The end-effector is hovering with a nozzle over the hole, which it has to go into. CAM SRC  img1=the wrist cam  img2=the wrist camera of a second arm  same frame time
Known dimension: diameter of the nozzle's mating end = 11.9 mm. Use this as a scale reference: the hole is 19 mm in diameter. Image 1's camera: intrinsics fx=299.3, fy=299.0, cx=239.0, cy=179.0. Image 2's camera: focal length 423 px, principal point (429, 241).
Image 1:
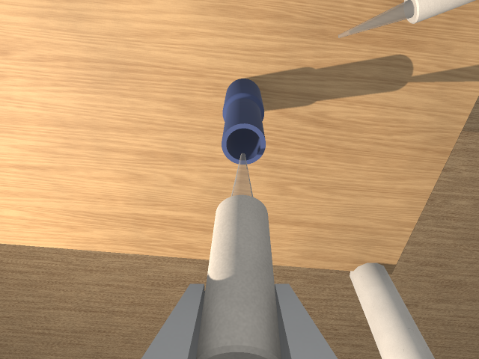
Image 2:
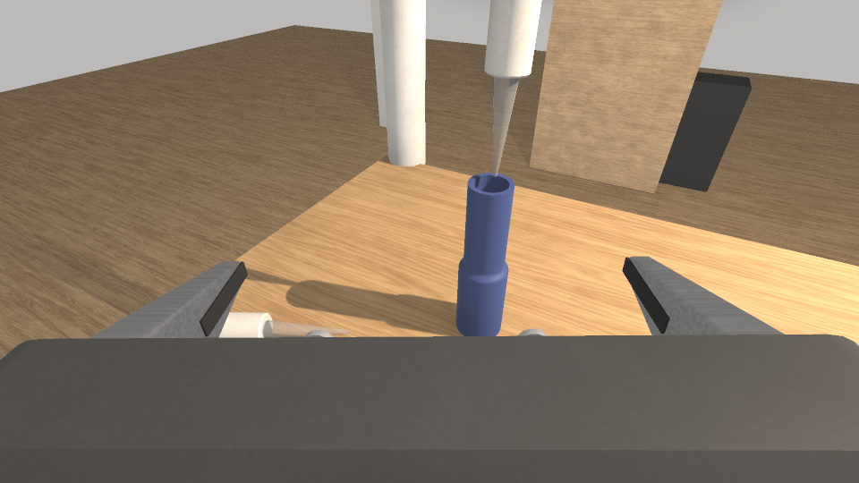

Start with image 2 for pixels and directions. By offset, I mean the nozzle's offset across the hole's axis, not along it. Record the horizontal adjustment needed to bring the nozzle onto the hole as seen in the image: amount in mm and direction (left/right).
1.5 mm left

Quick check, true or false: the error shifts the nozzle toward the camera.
False

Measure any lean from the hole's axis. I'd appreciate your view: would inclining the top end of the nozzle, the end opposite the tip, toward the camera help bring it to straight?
Yes

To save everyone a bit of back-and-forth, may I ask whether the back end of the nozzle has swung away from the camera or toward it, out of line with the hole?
Away
